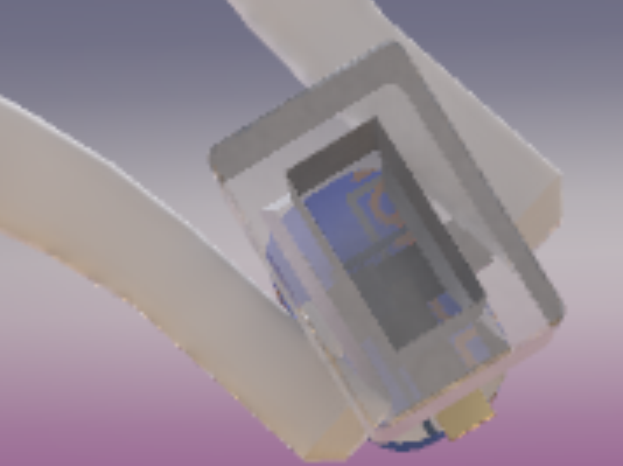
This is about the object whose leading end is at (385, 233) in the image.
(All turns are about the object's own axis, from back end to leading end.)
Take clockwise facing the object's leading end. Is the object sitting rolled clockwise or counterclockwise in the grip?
clockwise
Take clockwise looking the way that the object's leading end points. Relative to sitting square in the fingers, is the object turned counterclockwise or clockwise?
counterclockwise
